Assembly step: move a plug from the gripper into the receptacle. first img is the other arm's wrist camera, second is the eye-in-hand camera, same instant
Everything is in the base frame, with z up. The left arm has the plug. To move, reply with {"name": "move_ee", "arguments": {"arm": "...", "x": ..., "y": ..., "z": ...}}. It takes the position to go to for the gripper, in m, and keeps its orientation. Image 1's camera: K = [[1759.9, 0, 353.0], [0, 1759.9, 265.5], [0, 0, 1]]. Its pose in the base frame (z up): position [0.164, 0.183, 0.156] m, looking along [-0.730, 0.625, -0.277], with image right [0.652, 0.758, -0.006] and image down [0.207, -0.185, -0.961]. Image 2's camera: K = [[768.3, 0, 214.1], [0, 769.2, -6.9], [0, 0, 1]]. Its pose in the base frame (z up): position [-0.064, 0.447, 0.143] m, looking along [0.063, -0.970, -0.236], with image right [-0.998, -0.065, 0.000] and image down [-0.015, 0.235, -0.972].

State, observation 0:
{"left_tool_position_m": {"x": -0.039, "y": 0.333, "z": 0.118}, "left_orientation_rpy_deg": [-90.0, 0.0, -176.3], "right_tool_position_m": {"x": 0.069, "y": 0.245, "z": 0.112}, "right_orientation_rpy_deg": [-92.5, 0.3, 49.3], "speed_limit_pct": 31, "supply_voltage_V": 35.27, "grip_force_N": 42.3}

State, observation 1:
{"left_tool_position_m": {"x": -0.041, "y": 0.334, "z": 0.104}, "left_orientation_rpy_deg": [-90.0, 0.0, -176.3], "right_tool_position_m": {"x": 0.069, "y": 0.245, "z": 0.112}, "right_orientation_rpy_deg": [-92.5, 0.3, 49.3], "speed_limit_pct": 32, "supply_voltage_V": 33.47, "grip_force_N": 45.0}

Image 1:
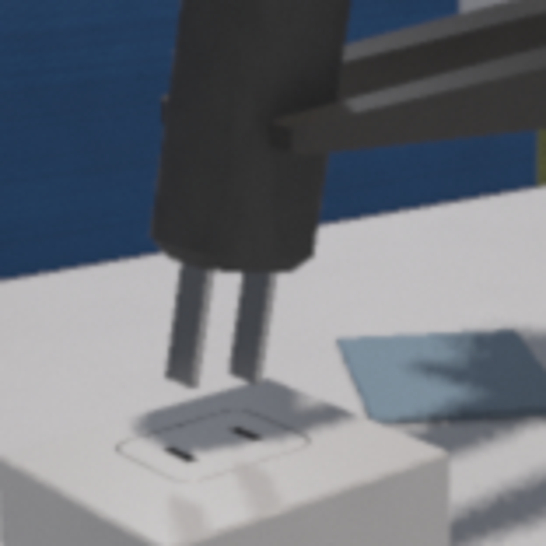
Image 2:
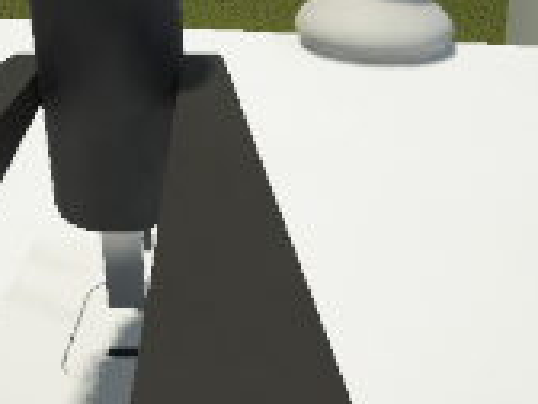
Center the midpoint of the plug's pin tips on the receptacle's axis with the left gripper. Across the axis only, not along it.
{"name": "move_ee", "arguments": {"arm": "left", "x": -0.041, "y": 0.334, "z": 0.104}}
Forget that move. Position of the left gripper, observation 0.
{"x": -0.039, "y": 0.333, "z": 0.118}
